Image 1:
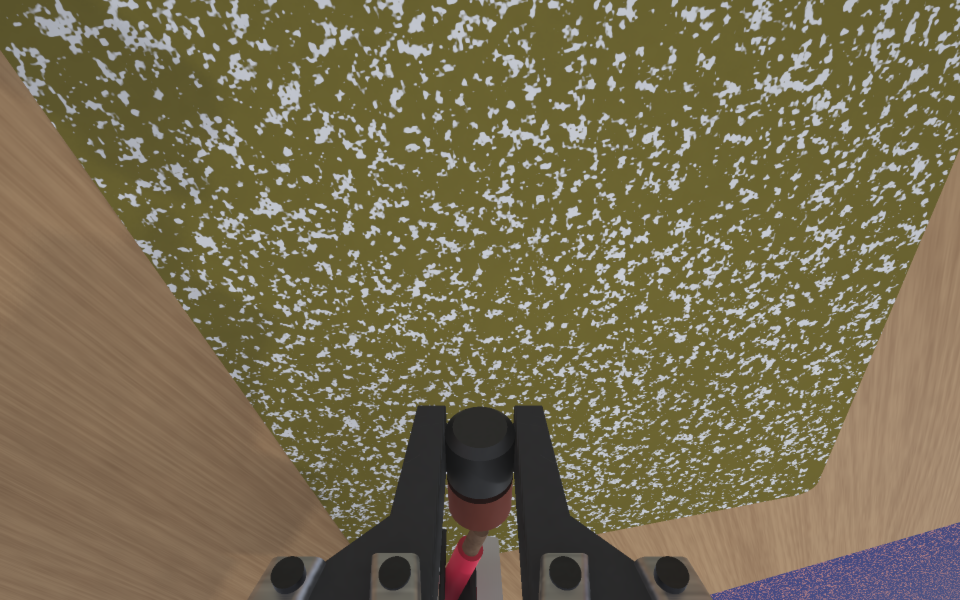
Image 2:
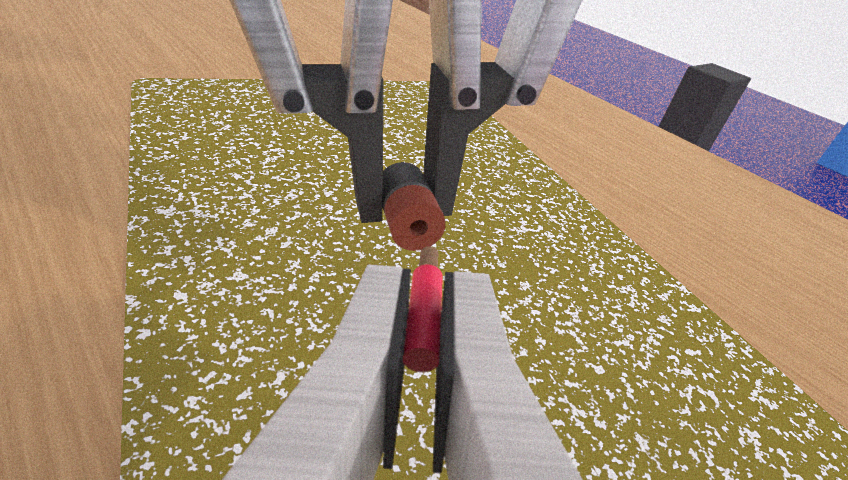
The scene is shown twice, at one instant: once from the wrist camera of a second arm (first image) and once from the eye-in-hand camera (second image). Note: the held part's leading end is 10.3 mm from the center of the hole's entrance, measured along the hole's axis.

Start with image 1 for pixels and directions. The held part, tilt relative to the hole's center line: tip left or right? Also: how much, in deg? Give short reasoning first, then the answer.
Tip at x=480, y=528
30 mm back along its center line: x=447, y=591
If it were straight, that would be at x=480, y=594
The difference has a component of 32.8 px left
At about 3.75 px/mm, that's 32.8 / 3.75 = 8.7 mm
Its tail end leans asin(8.7 / 30) = 17° that way, so its tip points right
=> Right, 17 degrees
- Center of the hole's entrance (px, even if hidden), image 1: x=480, y=501
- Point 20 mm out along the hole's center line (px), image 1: x=480, y=552
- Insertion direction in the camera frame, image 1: [0.00, -0.84, -0.54]
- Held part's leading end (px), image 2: x=429, y=253
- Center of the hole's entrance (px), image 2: x=418, y=228
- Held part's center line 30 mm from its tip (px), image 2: x=421, y=352
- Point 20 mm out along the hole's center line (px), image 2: x=439, y=279
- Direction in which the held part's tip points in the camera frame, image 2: [0.06, -0.58, 0.81]
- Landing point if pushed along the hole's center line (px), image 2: x=419, y=228
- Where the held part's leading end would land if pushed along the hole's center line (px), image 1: x=480, y=501

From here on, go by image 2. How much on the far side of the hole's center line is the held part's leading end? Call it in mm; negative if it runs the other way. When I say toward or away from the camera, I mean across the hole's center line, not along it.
0.1
